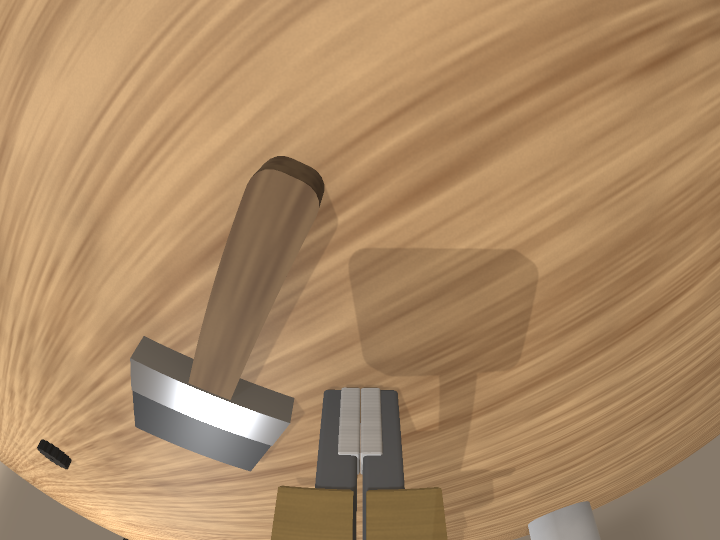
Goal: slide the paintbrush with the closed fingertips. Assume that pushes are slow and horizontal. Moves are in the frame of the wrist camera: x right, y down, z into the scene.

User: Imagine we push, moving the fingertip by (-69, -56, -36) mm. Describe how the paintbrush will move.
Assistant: It slides, and turns counterclockwise by about 35° (seen from above).

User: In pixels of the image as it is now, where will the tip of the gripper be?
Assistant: (145, 261)

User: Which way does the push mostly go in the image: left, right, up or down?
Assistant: left
